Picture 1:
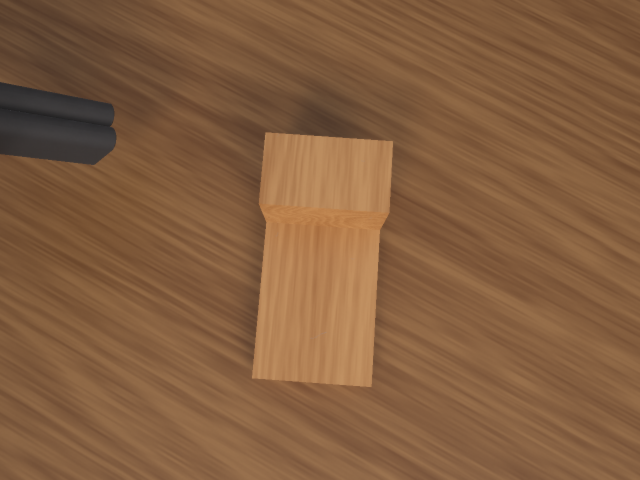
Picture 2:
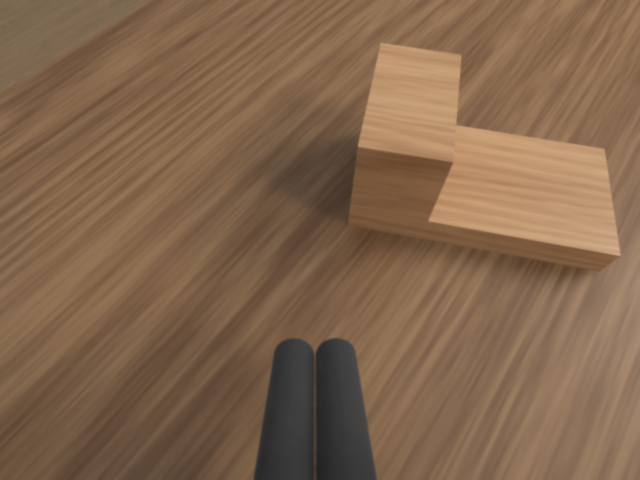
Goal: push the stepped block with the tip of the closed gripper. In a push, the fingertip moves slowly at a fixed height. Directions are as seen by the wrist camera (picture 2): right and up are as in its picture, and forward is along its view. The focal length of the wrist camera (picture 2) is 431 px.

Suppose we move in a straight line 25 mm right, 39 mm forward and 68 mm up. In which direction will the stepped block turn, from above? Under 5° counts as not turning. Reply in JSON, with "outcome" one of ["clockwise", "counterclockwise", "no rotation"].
{"outcome": "clockwise"}

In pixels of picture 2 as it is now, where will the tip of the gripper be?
(395, 126)

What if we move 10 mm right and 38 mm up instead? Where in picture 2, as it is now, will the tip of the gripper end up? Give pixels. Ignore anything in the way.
(359, 212)
